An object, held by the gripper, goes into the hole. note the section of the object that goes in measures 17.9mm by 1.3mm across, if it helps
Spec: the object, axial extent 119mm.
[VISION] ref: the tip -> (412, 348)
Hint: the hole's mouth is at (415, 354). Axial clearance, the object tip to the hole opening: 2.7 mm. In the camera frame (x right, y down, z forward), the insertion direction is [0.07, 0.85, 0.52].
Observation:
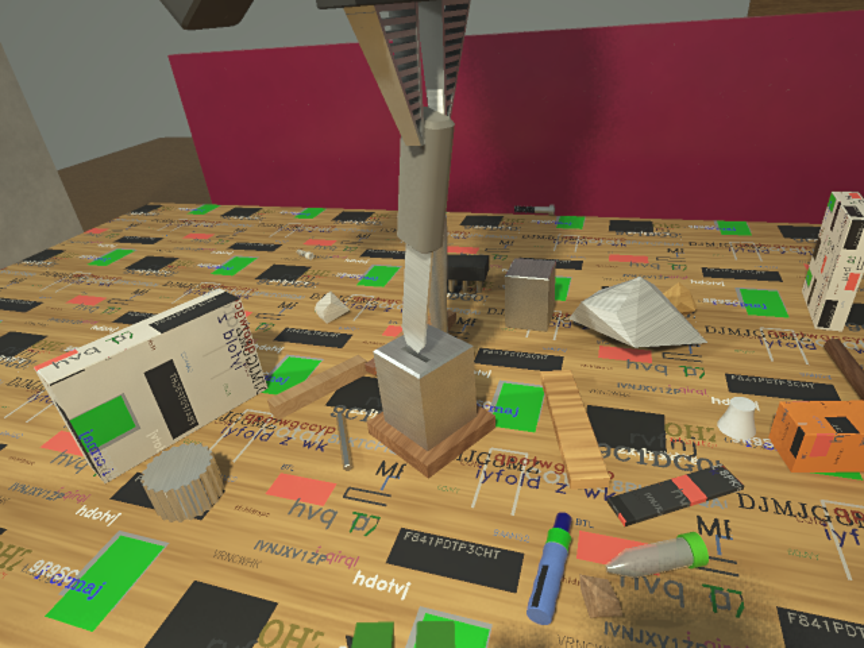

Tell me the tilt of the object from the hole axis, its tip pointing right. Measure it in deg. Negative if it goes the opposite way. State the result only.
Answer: -8

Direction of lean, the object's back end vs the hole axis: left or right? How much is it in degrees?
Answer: 8° right

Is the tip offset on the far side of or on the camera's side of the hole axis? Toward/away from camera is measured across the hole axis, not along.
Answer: far side

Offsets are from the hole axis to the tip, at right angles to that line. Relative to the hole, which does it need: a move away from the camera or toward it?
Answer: toward

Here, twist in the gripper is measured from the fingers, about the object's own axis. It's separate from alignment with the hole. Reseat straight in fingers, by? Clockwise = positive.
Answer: -25°

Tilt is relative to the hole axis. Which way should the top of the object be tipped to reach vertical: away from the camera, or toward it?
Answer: away
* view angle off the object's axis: 49°
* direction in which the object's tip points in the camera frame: [-0.09, 0.77, 0.63]
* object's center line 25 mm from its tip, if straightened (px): (407, 306)
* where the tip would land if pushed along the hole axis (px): (413, 352)
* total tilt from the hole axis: 12°
